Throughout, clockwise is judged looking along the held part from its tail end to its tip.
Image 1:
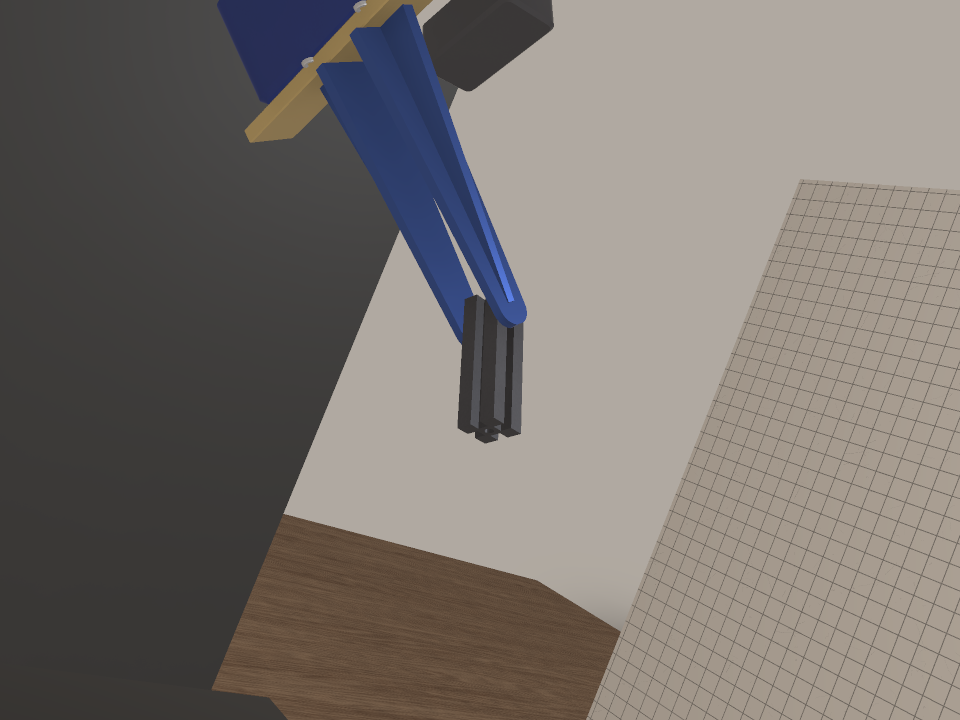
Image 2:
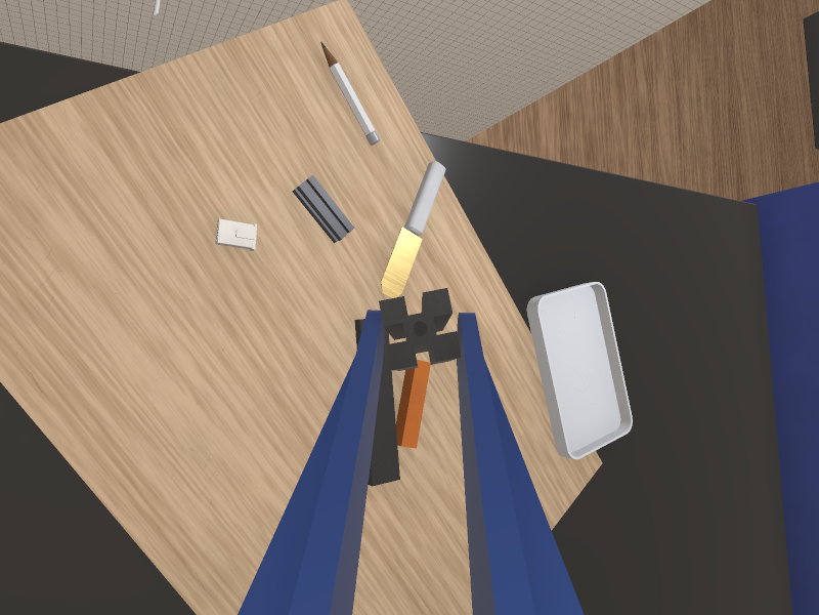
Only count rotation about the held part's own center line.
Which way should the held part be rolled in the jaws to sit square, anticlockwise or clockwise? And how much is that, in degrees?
clockwise, 13 degrees
